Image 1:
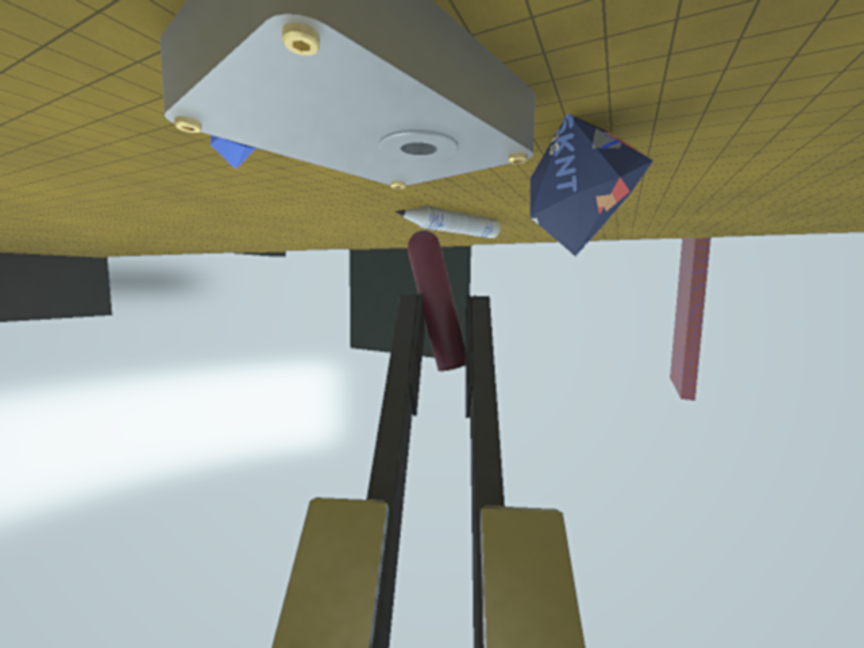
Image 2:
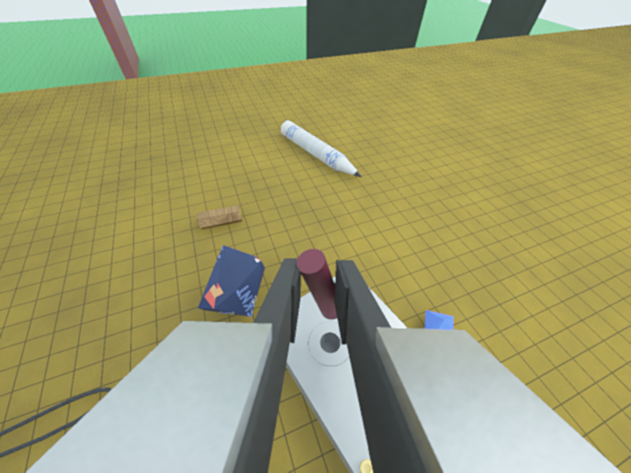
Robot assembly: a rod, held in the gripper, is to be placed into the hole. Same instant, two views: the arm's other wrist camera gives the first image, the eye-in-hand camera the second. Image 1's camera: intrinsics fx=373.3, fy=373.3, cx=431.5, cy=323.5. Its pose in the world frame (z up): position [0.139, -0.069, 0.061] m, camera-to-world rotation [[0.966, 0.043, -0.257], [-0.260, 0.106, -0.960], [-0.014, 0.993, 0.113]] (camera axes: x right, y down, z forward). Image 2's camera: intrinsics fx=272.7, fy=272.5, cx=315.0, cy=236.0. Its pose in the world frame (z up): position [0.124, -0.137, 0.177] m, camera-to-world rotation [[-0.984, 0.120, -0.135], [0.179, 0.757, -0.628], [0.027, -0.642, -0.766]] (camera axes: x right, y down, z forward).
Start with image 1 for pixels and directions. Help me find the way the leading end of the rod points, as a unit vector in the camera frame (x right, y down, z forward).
[-0.24, -0.97, -0.08]
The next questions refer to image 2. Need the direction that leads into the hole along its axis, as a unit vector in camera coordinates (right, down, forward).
[-0.03, 0.64, 0.77]
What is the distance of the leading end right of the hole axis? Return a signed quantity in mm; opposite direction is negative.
-1
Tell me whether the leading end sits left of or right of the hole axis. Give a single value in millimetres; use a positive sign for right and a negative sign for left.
-1
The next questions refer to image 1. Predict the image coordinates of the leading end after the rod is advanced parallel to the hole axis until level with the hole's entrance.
[420, 156]
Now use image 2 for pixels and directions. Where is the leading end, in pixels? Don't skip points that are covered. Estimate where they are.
[333, 312]
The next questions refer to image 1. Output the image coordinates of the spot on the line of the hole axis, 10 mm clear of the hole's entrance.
[418, 181]
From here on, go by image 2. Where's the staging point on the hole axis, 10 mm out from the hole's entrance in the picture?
[331, 336]
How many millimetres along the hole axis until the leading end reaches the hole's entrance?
25 mm
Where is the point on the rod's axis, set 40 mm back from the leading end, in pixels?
[315, 272]
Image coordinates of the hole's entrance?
[330, 342]
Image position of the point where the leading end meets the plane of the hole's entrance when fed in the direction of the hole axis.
[330, 330]
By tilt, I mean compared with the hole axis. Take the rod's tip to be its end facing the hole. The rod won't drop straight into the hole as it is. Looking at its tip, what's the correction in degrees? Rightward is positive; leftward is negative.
-14°
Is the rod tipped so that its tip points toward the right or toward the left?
Its tip points toward the right.
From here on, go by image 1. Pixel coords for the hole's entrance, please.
[418, 149]
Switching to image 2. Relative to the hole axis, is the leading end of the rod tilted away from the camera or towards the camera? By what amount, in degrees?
away, 4 degrees
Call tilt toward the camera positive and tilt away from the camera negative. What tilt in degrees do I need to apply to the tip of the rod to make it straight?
+4°
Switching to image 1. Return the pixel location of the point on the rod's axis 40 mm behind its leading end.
[447, 343]
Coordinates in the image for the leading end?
[420, 231]
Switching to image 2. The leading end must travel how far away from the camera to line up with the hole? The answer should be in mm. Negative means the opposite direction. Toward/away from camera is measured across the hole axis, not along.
-7
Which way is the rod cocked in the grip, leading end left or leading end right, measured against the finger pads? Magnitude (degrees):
right, 15 degrees
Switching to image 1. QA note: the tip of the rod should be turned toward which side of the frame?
Right
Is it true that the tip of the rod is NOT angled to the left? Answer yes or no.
no
